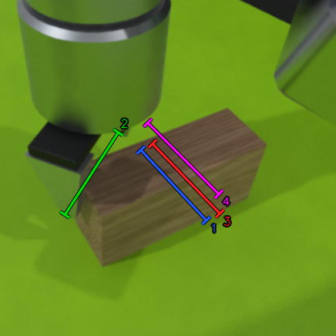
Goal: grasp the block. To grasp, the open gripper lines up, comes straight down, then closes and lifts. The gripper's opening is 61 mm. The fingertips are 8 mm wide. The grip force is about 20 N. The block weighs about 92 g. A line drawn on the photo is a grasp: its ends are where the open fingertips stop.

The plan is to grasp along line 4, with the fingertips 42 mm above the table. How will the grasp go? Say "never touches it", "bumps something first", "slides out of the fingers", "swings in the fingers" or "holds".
holds
